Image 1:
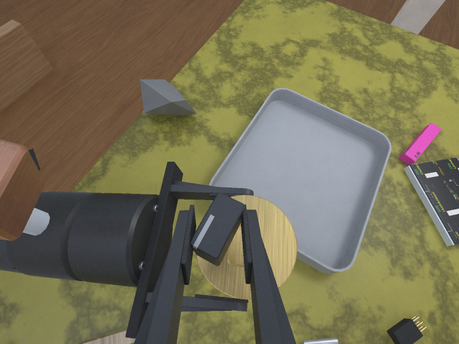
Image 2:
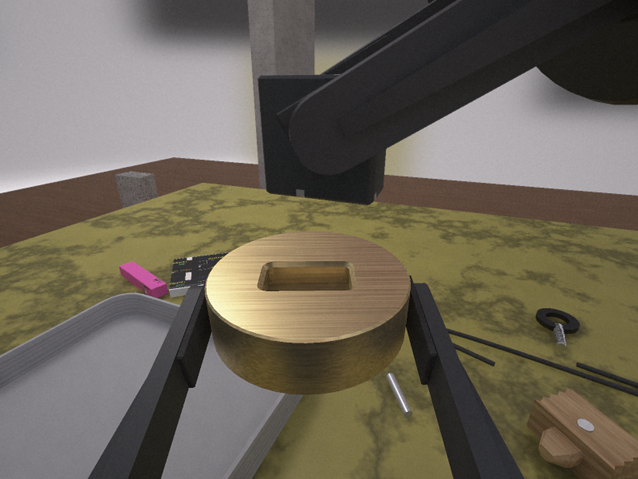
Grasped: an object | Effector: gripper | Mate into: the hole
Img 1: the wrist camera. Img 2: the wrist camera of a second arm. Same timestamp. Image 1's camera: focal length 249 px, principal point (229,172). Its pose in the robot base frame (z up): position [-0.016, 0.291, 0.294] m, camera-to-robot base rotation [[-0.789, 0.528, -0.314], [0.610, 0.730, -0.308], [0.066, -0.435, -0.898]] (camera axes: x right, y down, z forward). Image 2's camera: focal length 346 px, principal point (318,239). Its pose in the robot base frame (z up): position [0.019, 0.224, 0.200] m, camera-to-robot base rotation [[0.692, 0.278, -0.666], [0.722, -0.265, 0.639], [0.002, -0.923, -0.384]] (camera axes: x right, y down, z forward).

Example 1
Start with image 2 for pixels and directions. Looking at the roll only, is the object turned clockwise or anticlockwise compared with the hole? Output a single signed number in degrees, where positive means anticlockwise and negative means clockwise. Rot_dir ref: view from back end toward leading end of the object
-21

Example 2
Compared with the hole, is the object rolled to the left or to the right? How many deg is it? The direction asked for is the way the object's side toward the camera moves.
left, 21°

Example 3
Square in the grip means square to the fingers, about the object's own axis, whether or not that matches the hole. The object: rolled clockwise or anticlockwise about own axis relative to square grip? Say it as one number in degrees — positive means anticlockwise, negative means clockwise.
-28

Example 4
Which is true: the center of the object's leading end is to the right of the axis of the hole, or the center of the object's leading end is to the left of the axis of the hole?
right

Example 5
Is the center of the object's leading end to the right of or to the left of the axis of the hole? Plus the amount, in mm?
right, 4.6 mm

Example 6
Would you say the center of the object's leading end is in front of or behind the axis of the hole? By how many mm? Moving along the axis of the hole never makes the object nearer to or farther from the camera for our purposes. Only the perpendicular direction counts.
in front, 12.2 mm

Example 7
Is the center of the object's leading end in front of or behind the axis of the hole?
in front
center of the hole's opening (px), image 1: (243,241)
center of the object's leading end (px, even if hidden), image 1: (219,236)
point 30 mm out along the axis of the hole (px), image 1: (247,228)
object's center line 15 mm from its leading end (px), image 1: (218,228)
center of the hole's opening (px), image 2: (307,274)
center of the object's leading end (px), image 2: (325,191)
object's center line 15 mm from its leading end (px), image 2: (325,117)
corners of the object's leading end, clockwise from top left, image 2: (267,193), (289,179), (381,189), (369,205)
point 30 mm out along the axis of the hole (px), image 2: (304,168)
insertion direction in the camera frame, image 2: [0.01, 0.90, 0.43]
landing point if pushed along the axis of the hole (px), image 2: (325,300)
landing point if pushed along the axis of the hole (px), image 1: (220,247)
